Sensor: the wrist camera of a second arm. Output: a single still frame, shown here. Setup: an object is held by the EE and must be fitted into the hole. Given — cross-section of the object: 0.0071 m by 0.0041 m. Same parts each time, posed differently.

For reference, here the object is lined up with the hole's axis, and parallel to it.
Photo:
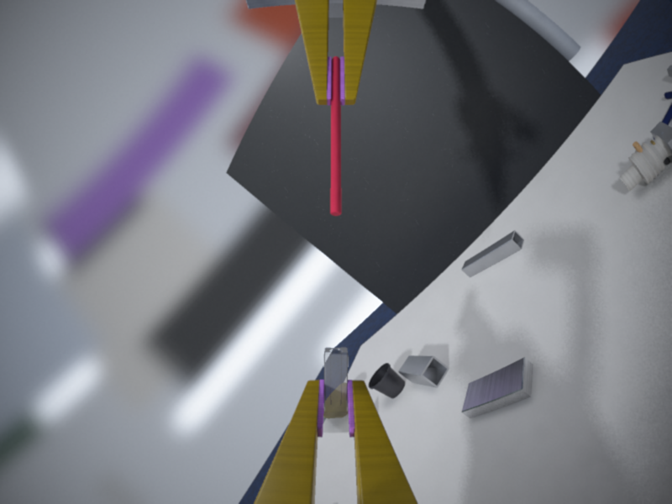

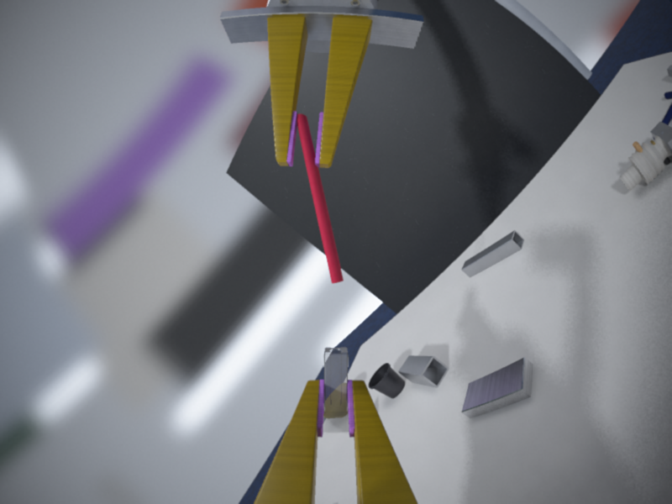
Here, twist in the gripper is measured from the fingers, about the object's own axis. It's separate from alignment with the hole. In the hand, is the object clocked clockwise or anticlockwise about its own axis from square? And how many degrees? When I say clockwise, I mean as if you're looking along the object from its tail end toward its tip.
26° clockwise
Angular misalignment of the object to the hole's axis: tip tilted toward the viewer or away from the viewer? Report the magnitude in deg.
0°

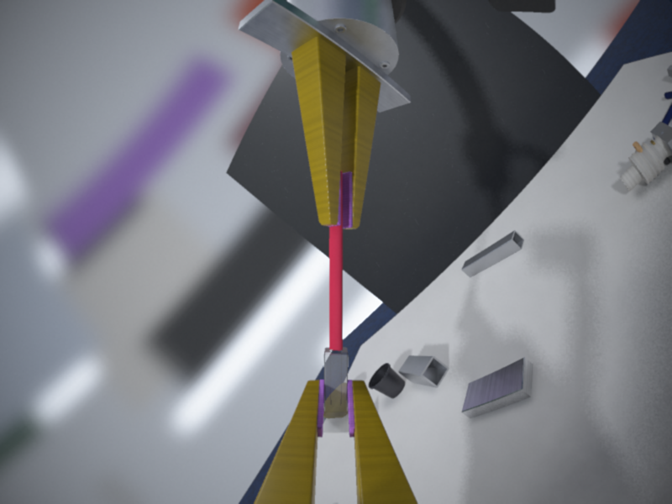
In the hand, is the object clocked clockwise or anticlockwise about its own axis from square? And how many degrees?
14° clockwise
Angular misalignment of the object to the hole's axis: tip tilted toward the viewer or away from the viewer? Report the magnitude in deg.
8° toward

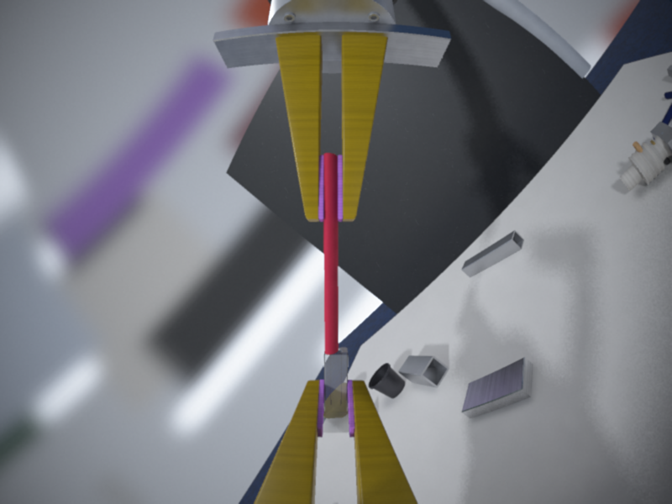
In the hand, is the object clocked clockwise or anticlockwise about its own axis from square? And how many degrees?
31° clockwise
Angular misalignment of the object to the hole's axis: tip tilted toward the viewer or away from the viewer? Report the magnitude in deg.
5° away

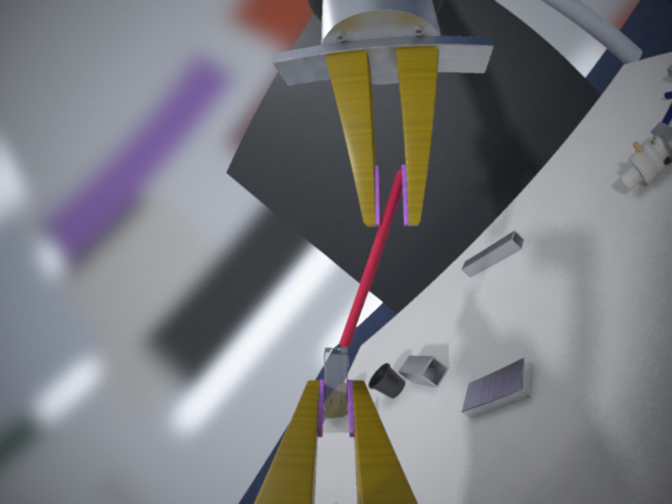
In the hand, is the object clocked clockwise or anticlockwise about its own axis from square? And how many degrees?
2° anticlockwise
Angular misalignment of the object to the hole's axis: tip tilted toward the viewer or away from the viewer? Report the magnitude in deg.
7° toward

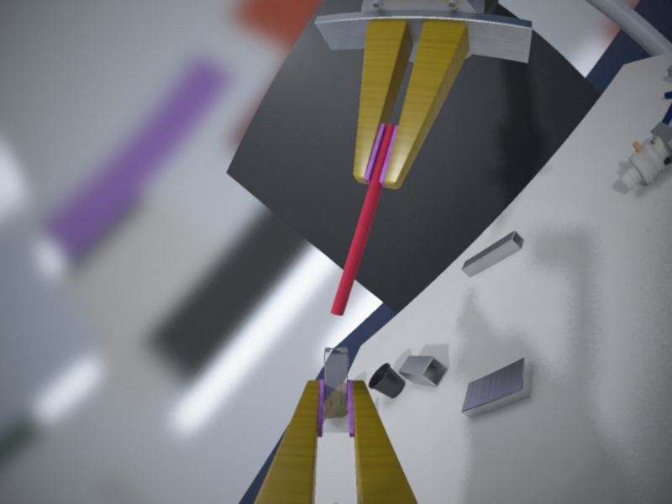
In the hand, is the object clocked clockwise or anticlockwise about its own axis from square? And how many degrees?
3° clockwise
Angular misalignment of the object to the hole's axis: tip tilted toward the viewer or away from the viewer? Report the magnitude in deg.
0°

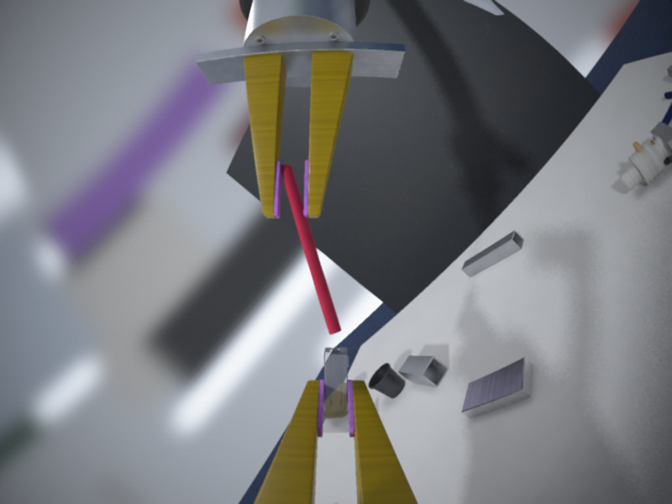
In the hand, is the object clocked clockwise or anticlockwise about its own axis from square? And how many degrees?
30° clockwise
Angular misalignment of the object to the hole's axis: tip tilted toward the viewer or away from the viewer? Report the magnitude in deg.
6° toward

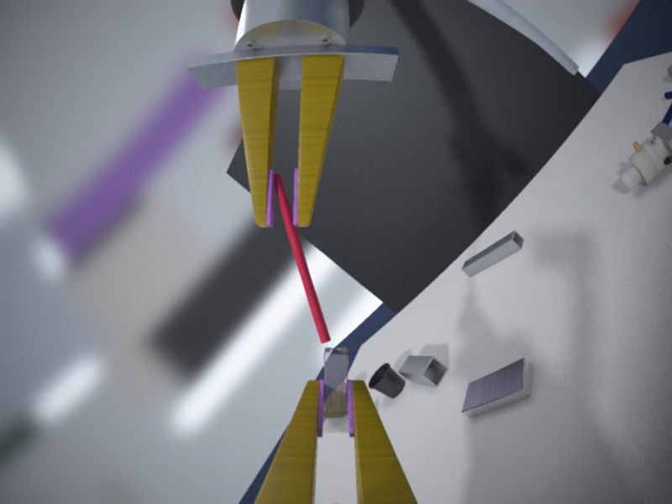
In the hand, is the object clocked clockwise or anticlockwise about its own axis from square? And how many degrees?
1° clockwise
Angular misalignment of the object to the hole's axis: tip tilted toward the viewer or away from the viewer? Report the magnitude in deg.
9° toward
